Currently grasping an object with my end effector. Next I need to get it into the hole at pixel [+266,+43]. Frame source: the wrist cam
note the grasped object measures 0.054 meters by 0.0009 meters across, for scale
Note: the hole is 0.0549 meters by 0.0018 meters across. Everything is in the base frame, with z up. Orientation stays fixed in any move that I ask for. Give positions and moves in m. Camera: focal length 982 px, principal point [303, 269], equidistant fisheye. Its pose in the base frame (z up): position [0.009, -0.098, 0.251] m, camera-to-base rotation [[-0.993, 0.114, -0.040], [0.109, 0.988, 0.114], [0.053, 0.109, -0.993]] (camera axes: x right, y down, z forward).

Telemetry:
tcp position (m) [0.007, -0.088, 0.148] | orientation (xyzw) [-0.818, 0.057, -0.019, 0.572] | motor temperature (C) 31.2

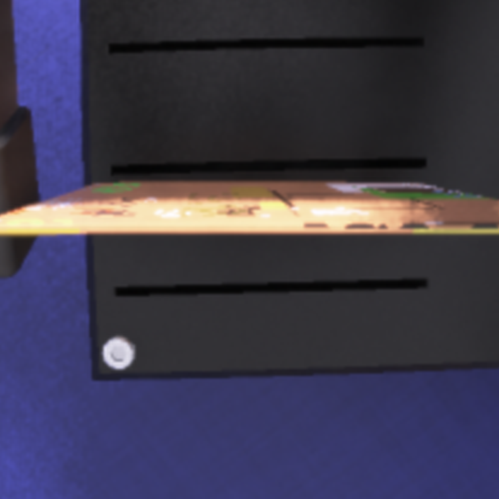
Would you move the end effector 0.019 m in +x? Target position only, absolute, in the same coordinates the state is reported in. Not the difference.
[0.026, -0.088, 0.148]

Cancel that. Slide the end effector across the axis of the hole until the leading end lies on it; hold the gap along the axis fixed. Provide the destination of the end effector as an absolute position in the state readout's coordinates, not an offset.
[0.003, -0.112, 0.148]
